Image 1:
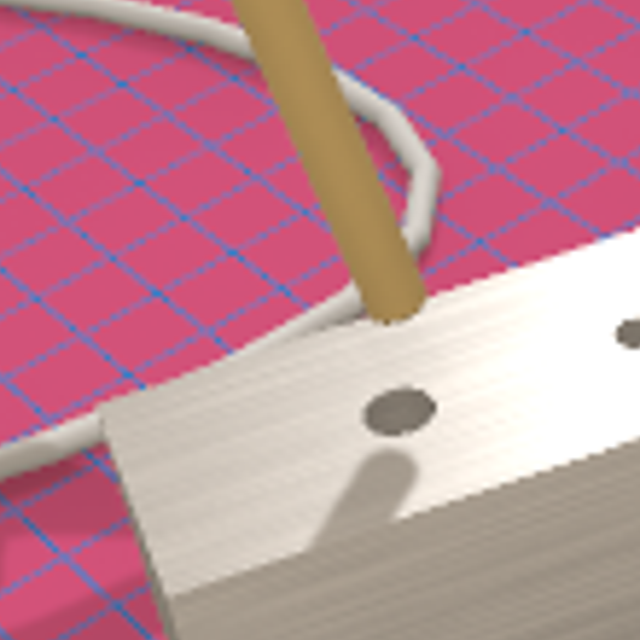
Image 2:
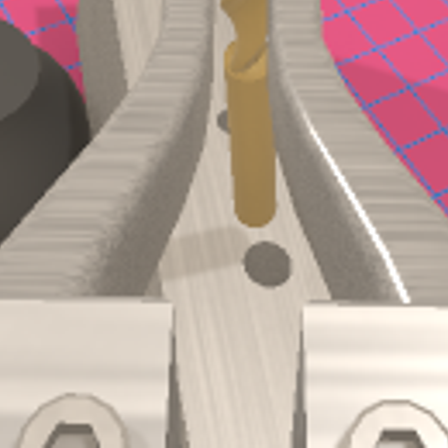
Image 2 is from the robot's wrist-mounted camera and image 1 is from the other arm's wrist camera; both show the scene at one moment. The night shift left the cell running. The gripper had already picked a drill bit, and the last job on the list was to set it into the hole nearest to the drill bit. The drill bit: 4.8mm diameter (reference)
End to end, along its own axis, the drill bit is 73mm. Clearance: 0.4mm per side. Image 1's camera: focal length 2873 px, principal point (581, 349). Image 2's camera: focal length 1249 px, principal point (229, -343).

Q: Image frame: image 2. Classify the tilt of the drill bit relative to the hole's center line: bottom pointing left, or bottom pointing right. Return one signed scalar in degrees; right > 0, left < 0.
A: 7

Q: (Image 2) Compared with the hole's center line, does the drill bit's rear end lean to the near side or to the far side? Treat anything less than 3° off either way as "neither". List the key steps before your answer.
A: If it were straight, the drill bit would be seen about 36° from end-on
It's seen about 24° from end-on
Its rear end leans 36 - 24 = 12° to the near side, so its bottom points to the far side
=> Near side

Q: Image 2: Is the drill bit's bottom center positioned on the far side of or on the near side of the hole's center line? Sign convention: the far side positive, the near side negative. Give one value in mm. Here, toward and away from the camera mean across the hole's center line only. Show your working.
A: Image 2: bottom at (255, 208), hole at (267, 264)
Image 1: bottom at (400, 309), hole at (399, 411)
Let g be the gap along the axis, d the offset away from image 2's camera, and s the offset to the right in image 2
s ≈ -2.8 mm
In image 2 it looks 5.1 mm out along the axis: 0.56 g + 0.83 d + 0.01 s = 5.1
In image 1 it looks 7.5 mm out along the axis: 0.78 g - 0.17 d - 0.6 s = 7.5
Solving: g = 7.7 mm, d = 1.0 mm
=> 1.0

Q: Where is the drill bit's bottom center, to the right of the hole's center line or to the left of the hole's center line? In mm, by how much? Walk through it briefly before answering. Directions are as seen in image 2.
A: Bottom at (255, 208), hole at (267, 264)
Gap along the axis ≈ 7.7 mm
Pushed straight in, it lands at (246, 249)
Its miss has a component of 24.4 px left
Scale that way ≈ 8.67 px/mm
Offset = 24.4 / 8.67 = 2.8 mm
=> 2.8 mm left

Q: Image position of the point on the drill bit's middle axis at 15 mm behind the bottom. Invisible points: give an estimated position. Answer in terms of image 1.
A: (328, 141)

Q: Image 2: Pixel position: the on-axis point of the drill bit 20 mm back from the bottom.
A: (251, 121)

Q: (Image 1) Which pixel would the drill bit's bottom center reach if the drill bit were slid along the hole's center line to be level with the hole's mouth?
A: (417, 387)

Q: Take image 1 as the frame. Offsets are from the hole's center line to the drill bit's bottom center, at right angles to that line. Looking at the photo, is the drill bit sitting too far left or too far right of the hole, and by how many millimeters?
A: Too far right, 1.8 mm
